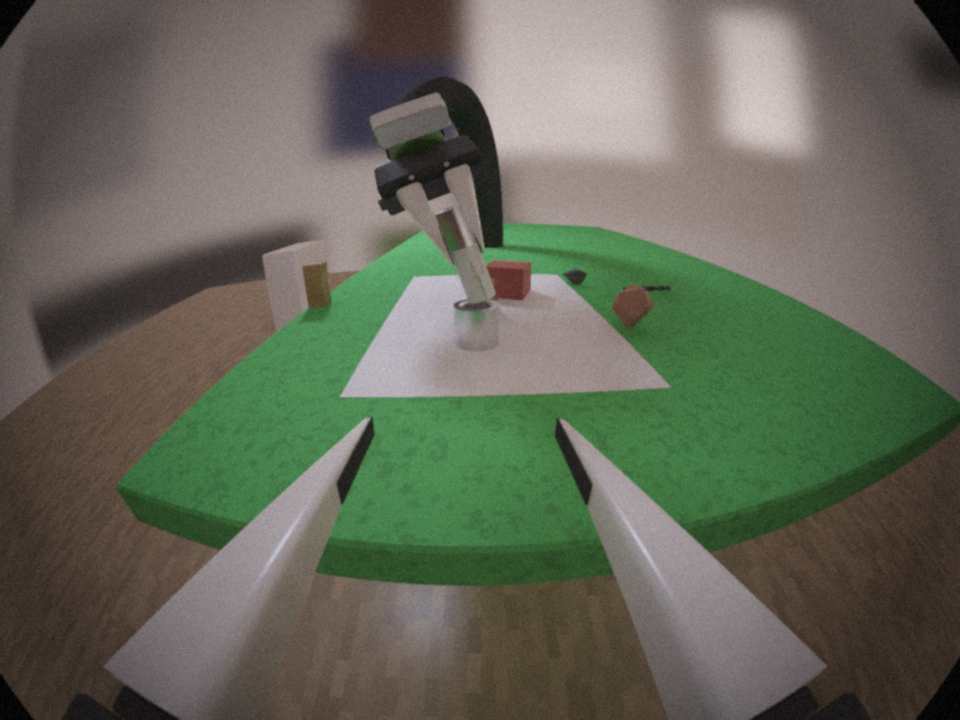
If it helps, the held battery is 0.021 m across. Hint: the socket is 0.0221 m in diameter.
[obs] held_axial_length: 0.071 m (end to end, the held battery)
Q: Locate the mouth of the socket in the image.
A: (476, 304)
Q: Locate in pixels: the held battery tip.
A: (482, 297)
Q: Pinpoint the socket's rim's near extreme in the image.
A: (476, 309)
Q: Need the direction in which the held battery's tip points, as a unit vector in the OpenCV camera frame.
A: [0.34, 0.82, 0.45]
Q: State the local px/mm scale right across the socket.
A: 1.3
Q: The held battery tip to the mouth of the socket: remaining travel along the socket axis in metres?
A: 0.0052 m
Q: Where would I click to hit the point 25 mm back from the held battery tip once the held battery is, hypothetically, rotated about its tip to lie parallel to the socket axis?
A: (481, 264)
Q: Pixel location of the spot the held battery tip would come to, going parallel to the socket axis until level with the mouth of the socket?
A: (482, 304)
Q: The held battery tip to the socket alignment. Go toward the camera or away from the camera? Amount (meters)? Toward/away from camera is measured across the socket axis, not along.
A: Hard to tell from this view: somewhere between 0.0060 m toward and 0.0060 m away. A closer look or another angle would help.
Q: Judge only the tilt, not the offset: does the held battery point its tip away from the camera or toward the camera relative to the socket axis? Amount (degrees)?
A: 3 degrees away
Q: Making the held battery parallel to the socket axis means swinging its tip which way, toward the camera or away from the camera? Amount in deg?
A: 3 degrees toward
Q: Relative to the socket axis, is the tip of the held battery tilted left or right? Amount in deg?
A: 19 degrees right
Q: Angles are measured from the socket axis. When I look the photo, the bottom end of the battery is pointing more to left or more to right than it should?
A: right
